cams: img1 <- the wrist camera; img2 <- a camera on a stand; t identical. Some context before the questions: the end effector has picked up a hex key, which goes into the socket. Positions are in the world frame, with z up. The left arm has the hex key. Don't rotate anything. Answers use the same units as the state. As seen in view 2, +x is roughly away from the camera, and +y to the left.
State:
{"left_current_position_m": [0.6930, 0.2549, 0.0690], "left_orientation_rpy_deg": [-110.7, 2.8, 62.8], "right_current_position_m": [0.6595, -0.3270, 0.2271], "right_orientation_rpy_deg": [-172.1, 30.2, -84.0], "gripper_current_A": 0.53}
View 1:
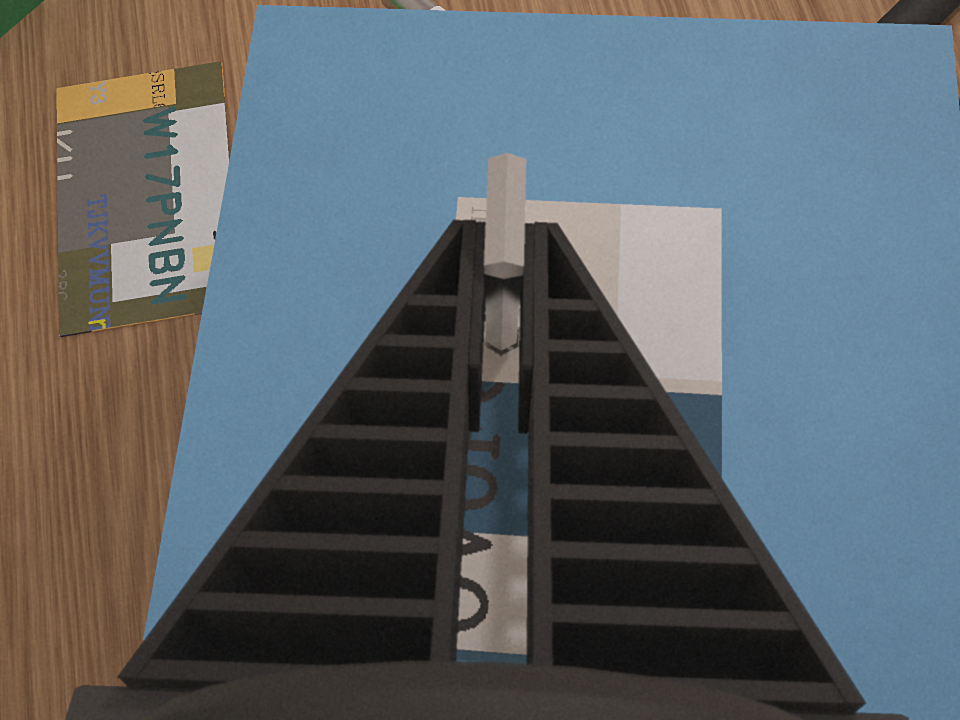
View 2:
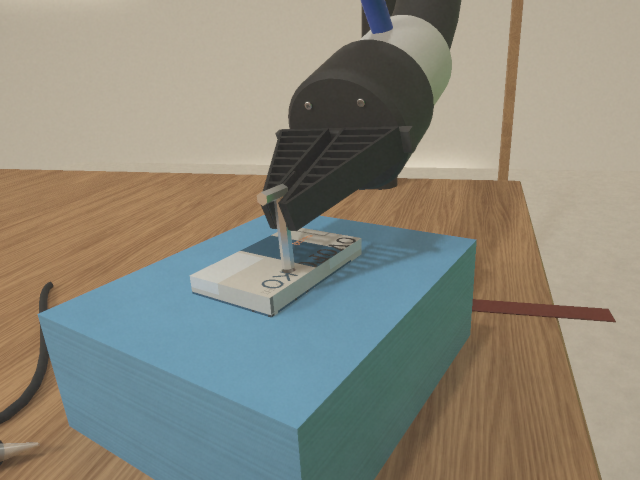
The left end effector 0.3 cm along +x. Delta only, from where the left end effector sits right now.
[0.0030, 0.0000, 0.0000]
